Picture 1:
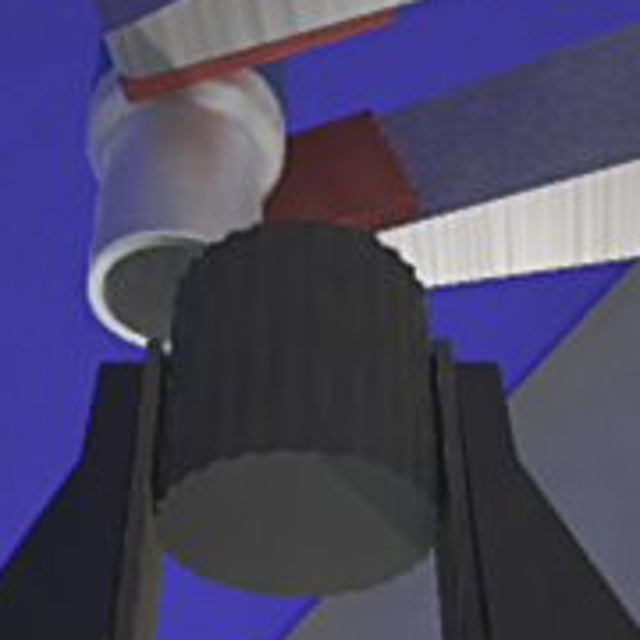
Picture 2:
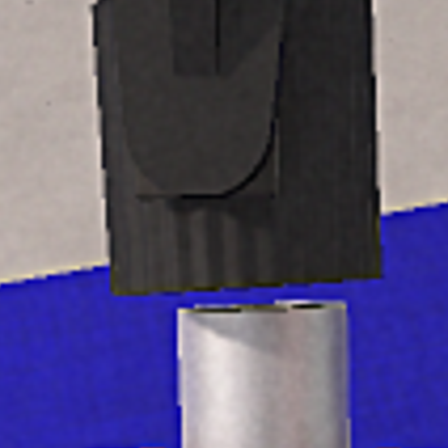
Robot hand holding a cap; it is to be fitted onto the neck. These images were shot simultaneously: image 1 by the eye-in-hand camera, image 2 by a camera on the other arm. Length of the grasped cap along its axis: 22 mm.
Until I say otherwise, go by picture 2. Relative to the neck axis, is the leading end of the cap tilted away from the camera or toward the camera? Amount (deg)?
toward, 1 degree

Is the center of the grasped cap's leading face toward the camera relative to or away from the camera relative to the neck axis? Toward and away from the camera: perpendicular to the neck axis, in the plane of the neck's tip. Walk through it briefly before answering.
Picture 2: leading end at [245, 287], neck at [261, 305]
Picture 1: leading end at [300, 310], neck at [172, 296]
Let g be the gap along the axis, d the offset away from picture 2's camera, and s the offset to the right in picture 2
s ≈ -1.3 mm
In picture 2 it looks 1.5 mm out along the axis: 1.0 g + 0.02 d = 1.5
In picture 1 it looks 11.1 mm across the axis (right is positive): -0.96 d - 0.26 s = 11.1
Solving: g = 1.7 mm, d = -11.2 mm
=> toward

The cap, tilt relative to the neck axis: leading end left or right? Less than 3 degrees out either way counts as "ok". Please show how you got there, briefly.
Leading end at [245, 287]
10 mm back along its center line: [239, 160]
If it were straight, that would be at [241, 160]
The difference has a component of 2.5 px left
At about 12.58 px/mm, that's 2.5 / 12.58 = 0.2 mm
Its rear end leans asin(0.2 / 10) = 1° that way, so its leading end points right
=> ok

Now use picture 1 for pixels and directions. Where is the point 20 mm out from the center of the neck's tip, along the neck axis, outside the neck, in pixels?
[156, 485]

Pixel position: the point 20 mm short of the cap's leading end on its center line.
[297, 506]

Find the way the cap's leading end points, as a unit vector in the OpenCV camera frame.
[0.01, -0.83, 0.56]

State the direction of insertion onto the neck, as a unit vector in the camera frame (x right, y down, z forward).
[0.00, -0.82, 0.58]

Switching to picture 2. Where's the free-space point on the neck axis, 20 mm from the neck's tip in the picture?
[254, 70]

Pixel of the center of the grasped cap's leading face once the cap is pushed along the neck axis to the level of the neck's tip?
[246, 308]

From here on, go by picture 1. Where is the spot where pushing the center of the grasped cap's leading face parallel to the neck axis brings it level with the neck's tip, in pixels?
[300, 296]

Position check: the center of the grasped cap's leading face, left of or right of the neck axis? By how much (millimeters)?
right, 11.2 mm

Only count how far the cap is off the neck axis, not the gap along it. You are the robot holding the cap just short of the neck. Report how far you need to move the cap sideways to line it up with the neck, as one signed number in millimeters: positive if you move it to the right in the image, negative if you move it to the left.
-11.2 mm

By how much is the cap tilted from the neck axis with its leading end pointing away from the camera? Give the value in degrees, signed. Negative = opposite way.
-1
